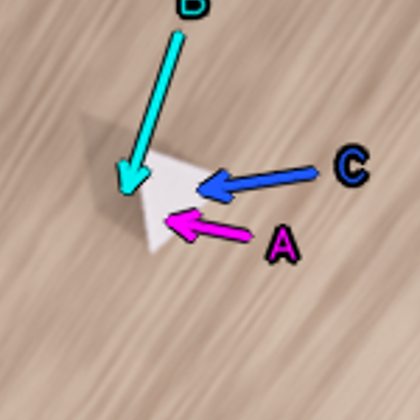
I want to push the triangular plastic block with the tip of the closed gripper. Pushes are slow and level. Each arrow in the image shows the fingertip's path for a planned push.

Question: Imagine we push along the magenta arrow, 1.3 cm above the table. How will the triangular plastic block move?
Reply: It slides, and turns clockwise by about 30° (seen from above).
